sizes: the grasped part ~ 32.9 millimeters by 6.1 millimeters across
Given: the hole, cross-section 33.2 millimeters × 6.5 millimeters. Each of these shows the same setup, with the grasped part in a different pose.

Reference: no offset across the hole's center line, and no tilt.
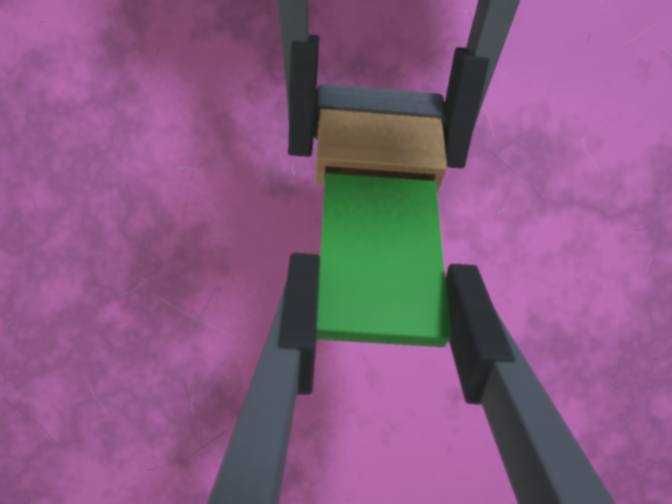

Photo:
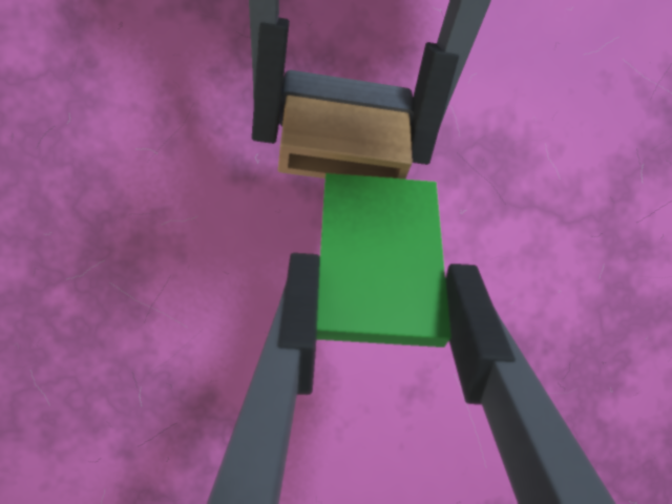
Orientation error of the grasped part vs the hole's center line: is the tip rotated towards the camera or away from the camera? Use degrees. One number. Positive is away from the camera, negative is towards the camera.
0.0
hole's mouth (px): [343, 168]
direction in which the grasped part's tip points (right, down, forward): [0.03, -0.84, 0.55]

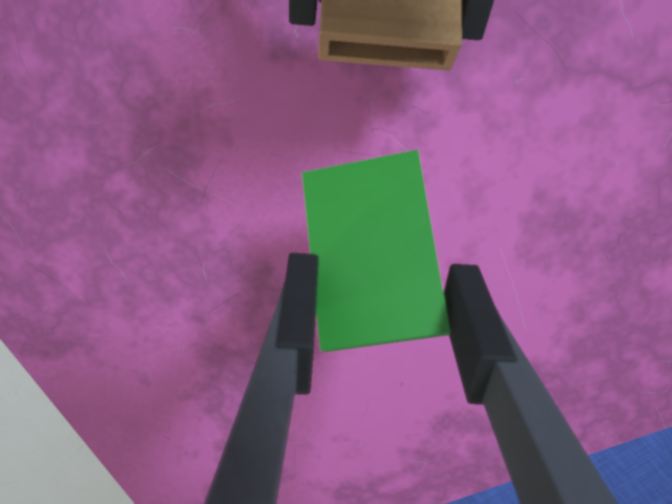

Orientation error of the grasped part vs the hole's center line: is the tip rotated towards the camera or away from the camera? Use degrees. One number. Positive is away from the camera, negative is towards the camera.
+0.1
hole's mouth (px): [387, 52]
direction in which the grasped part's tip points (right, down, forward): [-0.11, -0.95, 0.29]
